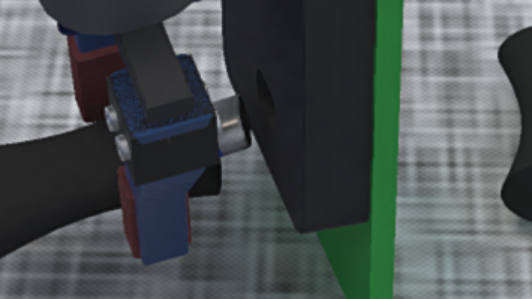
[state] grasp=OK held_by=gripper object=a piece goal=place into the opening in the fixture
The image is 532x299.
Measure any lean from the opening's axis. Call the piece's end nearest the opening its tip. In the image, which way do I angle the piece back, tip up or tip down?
Tip down

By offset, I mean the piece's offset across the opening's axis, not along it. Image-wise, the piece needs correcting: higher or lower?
Higher

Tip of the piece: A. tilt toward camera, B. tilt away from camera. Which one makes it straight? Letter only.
B

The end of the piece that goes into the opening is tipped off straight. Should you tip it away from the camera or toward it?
away
